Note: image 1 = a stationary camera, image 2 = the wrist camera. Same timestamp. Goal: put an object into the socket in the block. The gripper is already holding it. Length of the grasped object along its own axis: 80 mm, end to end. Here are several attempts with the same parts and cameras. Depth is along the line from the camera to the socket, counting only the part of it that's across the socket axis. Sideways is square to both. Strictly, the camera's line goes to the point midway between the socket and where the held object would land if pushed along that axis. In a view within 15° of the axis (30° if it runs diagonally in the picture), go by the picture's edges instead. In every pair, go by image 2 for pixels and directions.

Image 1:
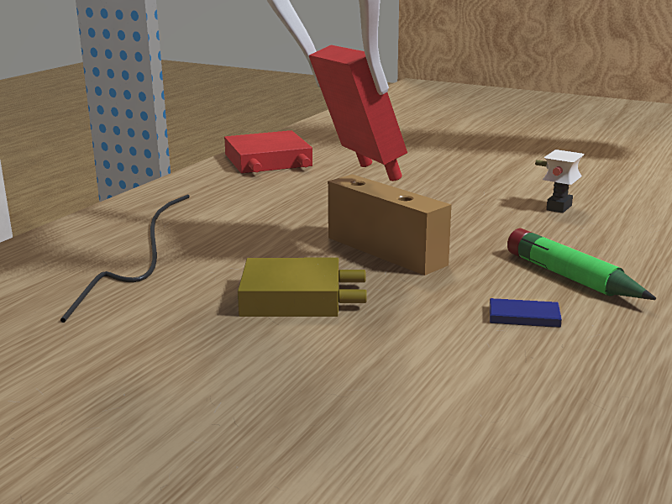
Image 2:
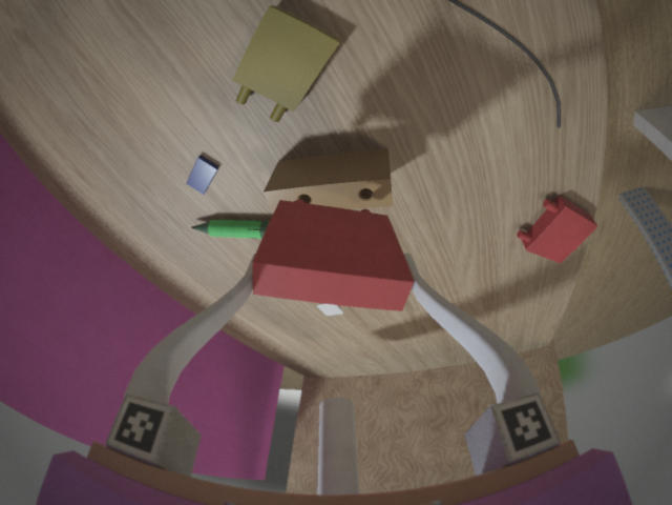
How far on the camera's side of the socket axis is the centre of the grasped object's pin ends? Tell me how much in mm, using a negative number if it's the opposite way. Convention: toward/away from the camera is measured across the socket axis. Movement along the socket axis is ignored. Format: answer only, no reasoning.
0.0

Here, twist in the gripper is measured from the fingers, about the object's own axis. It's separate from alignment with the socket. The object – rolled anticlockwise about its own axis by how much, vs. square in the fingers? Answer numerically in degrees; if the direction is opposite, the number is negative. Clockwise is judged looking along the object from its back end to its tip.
-9
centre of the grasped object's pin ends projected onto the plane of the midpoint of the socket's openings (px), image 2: [334, 197]

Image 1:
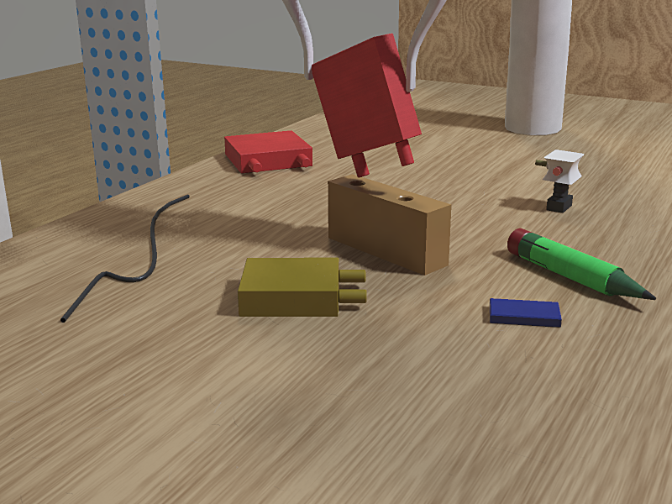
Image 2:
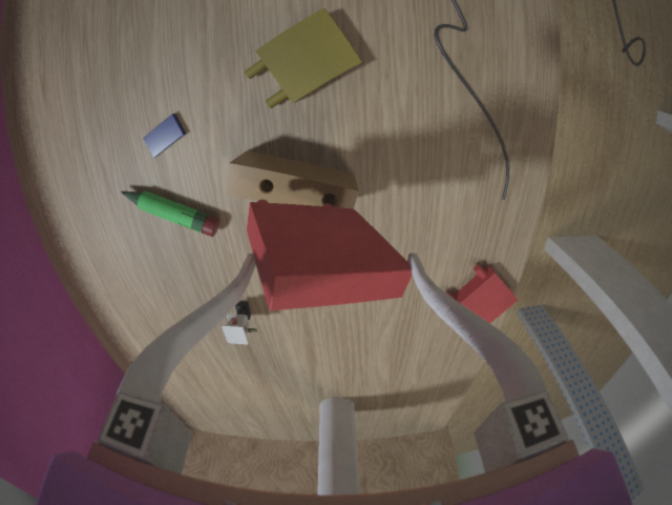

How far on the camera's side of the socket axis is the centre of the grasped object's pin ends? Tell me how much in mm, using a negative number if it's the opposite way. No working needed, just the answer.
-4.7

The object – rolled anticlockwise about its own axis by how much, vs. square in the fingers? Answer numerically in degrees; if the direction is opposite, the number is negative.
-15
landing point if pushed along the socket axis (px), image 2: [297, 200]

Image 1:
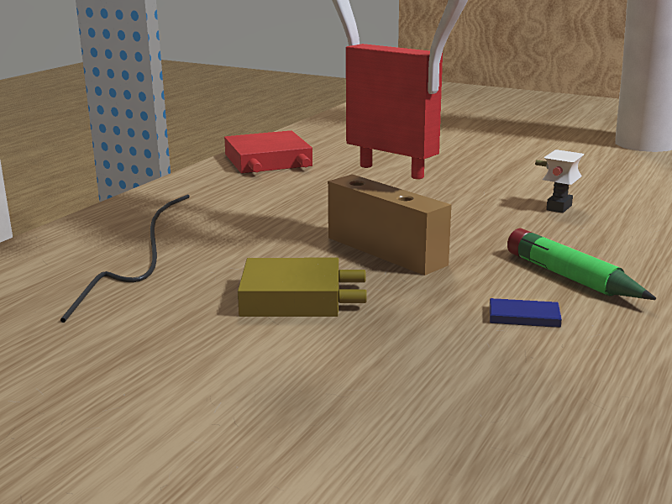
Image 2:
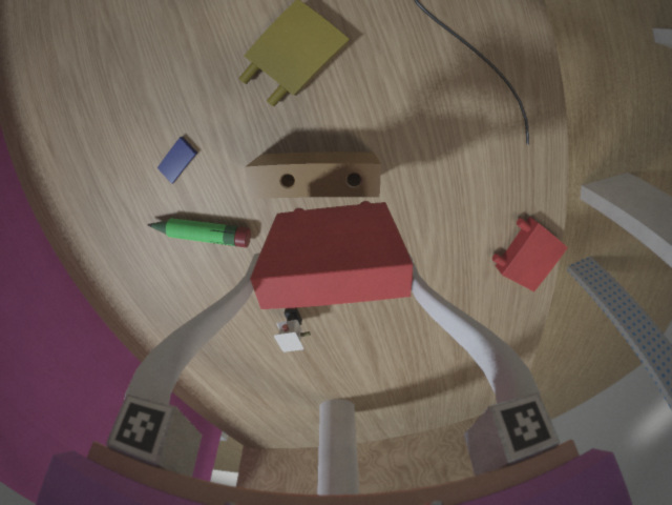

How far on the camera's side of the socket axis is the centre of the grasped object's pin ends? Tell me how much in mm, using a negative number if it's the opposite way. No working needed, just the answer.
-16.7

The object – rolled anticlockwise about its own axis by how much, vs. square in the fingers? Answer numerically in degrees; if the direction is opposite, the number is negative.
6
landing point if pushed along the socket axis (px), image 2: [332, 205]

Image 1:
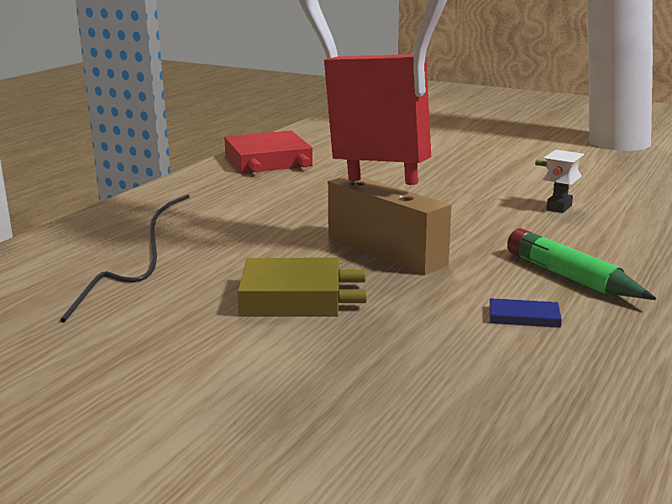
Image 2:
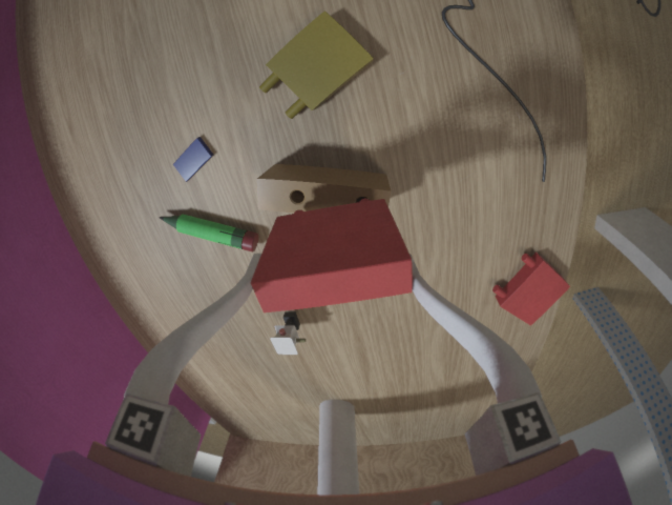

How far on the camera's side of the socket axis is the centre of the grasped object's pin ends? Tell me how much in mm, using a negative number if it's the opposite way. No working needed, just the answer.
-3.9

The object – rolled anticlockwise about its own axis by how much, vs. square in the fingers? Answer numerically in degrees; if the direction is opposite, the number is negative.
10
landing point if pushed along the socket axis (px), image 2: [333, 207]
